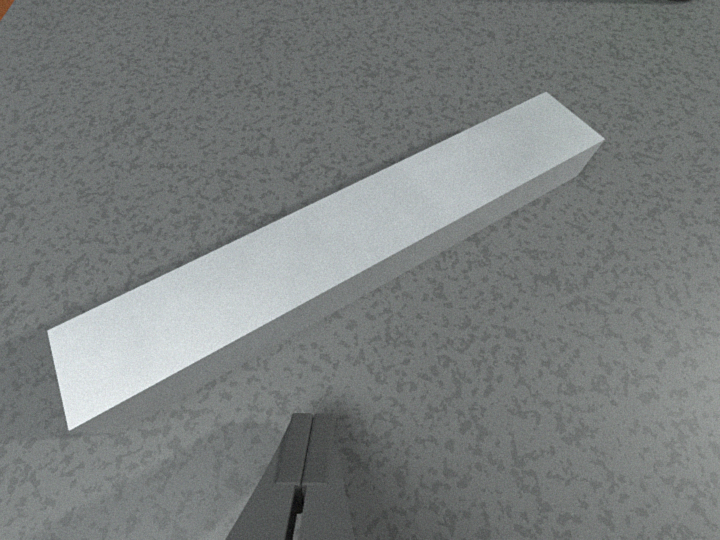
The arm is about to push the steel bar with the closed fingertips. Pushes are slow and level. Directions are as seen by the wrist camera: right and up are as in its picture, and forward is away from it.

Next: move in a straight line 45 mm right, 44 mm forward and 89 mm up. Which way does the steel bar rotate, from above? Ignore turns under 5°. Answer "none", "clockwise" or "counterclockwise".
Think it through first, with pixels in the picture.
The push goes from (314, 426) to (418, 205).
In the picture, it goes mostly up.
The center of mass is at (361, 238).
The push's line passes right of the center of mass.
Pushing up, right of the center of mass, turns it counterclockwise.
Answer: counterclockwise

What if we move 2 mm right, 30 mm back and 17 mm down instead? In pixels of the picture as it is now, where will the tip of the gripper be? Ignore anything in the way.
(307, 529)
